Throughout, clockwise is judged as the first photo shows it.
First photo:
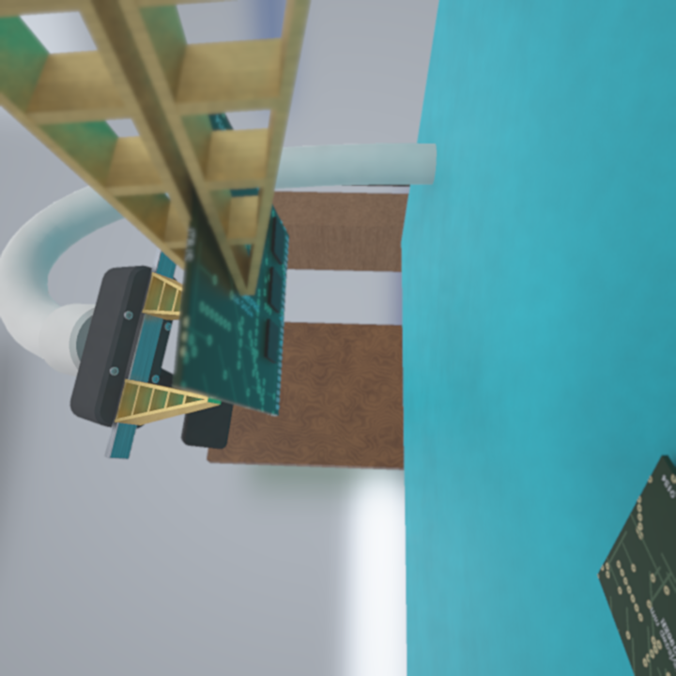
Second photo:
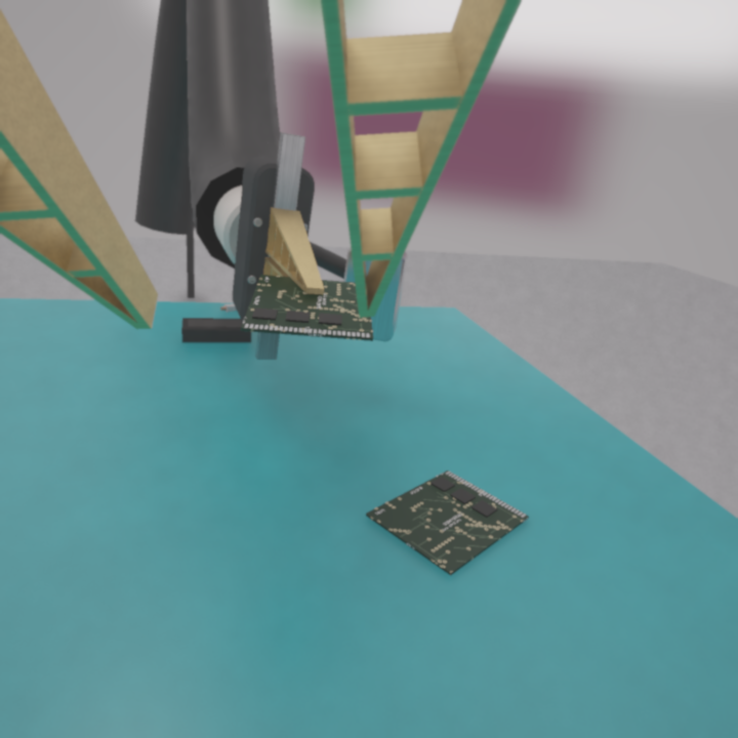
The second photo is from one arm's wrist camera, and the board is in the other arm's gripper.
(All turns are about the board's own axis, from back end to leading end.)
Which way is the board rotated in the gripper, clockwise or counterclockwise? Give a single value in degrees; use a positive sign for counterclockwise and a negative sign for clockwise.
-5
